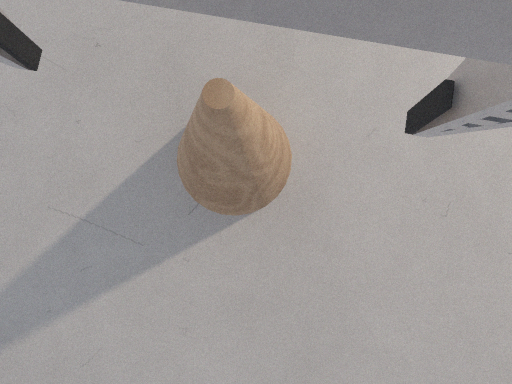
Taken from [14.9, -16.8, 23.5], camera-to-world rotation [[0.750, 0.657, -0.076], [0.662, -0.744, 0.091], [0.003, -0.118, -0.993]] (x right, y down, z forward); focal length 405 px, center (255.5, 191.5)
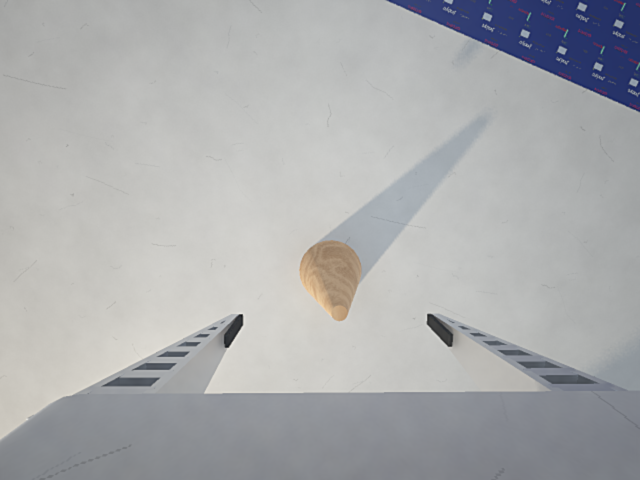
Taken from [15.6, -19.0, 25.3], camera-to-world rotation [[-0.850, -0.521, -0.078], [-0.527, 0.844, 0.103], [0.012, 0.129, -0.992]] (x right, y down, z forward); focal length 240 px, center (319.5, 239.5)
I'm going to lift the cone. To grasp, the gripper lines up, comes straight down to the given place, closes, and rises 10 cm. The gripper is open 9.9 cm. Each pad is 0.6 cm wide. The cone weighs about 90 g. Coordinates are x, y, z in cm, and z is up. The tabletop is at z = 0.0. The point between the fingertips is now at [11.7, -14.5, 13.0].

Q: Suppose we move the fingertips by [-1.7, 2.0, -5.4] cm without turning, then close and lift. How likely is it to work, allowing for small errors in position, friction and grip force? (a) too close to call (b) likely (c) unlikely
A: c
